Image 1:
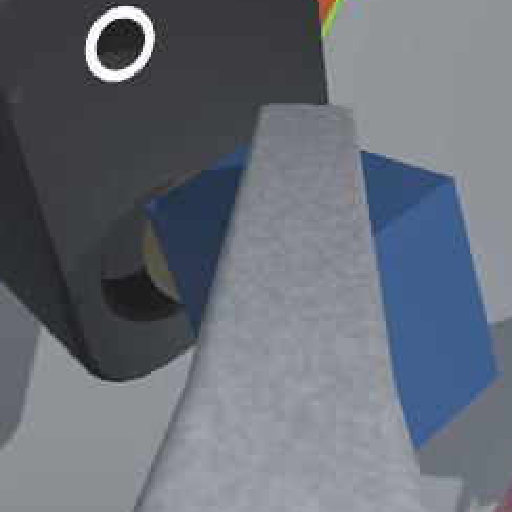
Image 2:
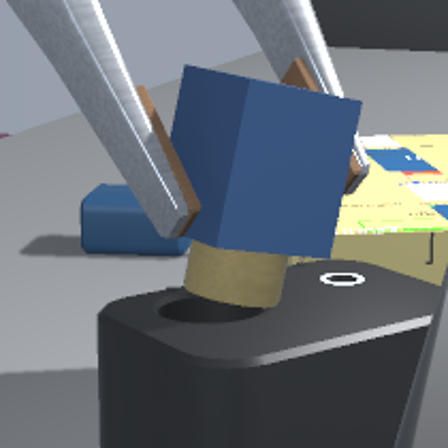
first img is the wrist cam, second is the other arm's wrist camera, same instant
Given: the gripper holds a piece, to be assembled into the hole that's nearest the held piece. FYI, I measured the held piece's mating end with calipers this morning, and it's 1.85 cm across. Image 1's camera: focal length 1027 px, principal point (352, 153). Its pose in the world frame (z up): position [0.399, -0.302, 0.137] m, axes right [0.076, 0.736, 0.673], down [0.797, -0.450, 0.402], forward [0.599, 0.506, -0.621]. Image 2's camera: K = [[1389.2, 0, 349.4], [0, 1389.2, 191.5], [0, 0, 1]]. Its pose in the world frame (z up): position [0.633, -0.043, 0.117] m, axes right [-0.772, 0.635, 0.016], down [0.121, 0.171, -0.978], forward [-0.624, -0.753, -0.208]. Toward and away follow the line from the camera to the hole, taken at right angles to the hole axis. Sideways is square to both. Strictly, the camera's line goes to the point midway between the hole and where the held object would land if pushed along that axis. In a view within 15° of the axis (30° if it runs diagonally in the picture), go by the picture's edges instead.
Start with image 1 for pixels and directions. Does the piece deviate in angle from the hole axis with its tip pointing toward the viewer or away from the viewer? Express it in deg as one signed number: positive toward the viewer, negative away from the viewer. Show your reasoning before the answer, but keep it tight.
Tip at (201, 233)
30 mm back along its center line: (345, 302)
If it were straight, that would be at (351, 350)
The difference has a component of 28.4 px toward the viewer
At about 4.82 px/mm, that's 28.4 / 4.82 = 5.9 mm
Its tail end leans asin(5.9 / 30) = 11° that way, so its tip points away from the viewer
Answer: -11
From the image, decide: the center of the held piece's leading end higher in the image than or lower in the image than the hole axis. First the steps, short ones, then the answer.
Tip at (201, 233), hole at (171, 251)
Gap along the axis ≈ 2.5 mm
Pushed straight in, it lands at (190, 225)
Its miss has a component of 32.4 px toward the top of the picture
Scale that way ≈ 7.49 px/mm
Offset = 32.4 / 7.49 = 4.3 mm
Answer: higher
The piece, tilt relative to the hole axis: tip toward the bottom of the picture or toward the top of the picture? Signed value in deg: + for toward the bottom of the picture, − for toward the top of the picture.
7
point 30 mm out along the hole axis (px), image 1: (315, 369)
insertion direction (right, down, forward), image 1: [-0.67, -0.40, 0.62]
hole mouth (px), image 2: (209, 306)
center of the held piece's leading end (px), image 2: (230, 295)
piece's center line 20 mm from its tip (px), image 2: (251, 192)
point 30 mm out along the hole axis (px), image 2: (208, 151)
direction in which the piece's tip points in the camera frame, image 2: [-0.20, 0.98, 0.07]
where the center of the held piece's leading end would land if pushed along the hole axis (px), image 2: (230, 308)
